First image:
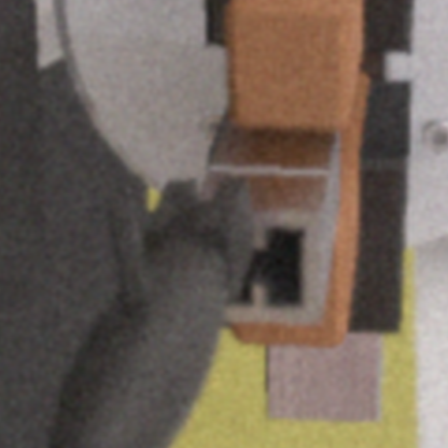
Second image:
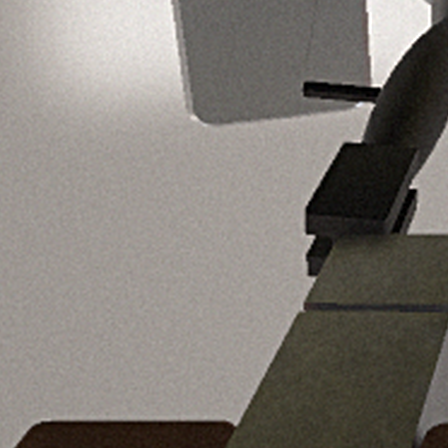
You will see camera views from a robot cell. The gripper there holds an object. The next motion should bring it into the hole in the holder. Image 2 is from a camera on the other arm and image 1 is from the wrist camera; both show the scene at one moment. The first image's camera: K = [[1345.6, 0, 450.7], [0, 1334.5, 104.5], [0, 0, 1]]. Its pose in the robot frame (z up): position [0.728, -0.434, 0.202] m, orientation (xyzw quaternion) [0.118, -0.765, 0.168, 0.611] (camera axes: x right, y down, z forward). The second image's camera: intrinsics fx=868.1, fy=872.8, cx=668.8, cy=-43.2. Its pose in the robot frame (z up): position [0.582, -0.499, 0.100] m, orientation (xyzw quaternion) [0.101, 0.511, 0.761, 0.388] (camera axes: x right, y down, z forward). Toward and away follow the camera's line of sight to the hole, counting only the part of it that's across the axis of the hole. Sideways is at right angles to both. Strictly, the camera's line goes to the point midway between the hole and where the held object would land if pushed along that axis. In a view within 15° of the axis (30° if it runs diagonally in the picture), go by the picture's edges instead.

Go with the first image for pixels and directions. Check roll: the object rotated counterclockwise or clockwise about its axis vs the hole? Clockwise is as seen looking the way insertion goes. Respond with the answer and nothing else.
Counterclockwise
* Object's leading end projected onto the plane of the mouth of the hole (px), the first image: (213, 210)
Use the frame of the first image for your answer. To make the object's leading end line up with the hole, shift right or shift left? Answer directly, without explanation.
Right
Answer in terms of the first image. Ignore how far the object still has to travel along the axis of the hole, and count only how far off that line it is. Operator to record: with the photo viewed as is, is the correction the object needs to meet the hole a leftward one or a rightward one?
Rightward
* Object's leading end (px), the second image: (345, 249)
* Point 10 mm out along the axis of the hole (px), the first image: (241, 327)
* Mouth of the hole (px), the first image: (257, 267)
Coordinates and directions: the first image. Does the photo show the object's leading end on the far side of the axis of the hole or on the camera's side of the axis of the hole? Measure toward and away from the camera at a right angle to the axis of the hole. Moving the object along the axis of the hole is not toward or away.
Camera's side
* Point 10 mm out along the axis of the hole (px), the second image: (441, 215)
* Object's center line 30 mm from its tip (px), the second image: (433, 68)
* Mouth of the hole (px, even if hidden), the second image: (413, 289)
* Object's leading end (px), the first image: (212, 212)
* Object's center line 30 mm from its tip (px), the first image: (119, 416)
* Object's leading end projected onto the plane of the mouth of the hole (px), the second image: (344, 251)
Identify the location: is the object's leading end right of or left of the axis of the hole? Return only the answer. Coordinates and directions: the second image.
Left
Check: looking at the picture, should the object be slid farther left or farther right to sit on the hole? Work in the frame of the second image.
Farther right
